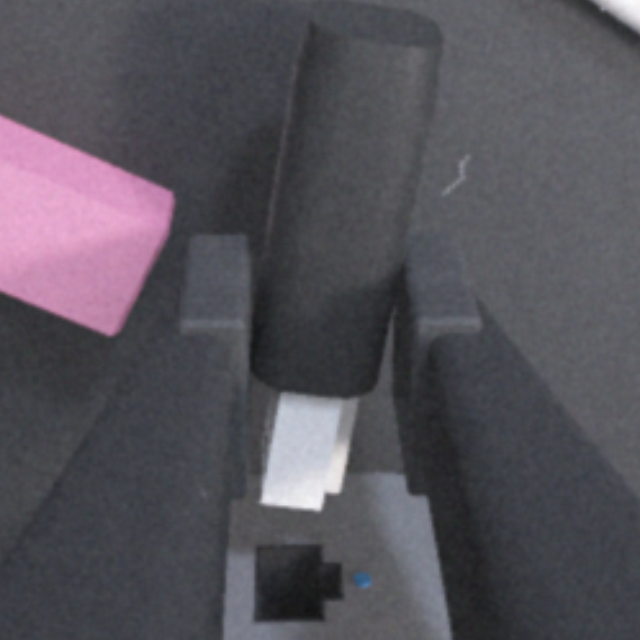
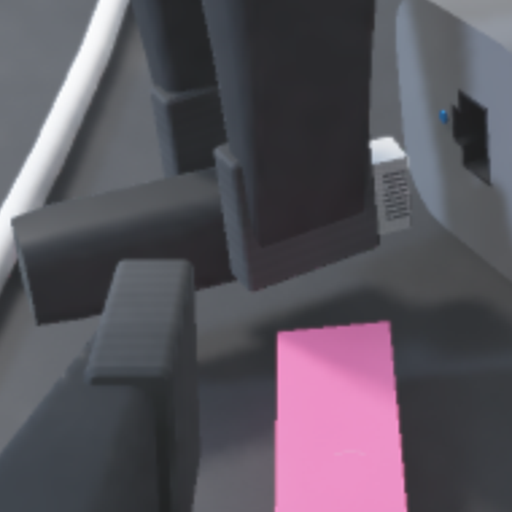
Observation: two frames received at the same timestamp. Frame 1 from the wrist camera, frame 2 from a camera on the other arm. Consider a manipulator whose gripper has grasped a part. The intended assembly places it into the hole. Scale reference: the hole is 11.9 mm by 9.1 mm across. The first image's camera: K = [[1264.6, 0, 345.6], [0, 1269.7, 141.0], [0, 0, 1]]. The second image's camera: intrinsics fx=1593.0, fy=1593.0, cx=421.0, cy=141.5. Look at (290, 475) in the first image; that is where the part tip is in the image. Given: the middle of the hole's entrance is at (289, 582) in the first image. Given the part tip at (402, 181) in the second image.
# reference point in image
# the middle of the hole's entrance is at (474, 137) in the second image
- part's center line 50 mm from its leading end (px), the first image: (368, 61)
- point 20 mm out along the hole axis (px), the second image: (353, 178)
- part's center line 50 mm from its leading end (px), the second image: (54, 264)
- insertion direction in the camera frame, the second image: [0.86, -0.29, 0.42]
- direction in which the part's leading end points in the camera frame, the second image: [0.93, -0.21, 0.30]
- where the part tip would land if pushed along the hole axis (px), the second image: (475, 156)
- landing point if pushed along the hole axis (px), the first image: (289, 564)
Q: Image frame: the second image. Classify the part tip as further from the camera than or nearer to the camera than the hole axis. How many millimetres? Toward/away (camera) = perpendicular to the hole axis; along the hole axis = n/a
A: further, 1.8 mm
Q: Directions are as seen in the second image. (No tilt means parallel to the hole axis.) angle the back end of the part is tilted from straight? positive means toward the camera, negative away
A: -7°
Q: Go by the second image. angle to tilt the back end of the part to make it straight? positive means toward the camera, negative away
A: +7°
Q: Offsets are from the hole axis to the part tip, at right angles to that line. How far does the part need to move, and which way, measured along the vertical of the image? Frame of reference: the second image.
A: 2.6 mm toward the top
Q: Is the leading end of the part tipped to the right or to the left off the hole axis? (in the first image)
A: left
